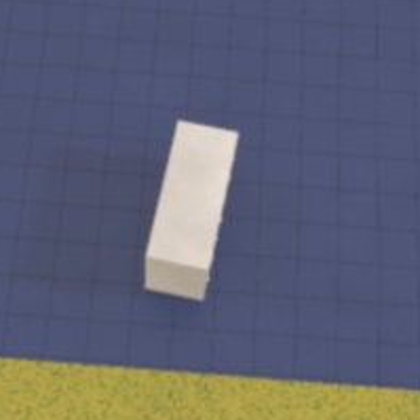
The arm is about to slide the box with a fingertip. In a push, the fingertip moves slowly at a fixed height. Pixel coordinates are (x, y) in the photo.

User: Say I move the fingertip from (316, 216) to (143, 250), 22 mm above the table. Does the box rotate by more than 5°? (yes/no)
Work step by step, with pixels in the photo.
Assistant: In the photo, it goes mostly left.
The center of mass is at (190, 211).
The push's line passes below the center of mass.
Pushing left, below the center of mass, turns it clockwise.
Answer: yes
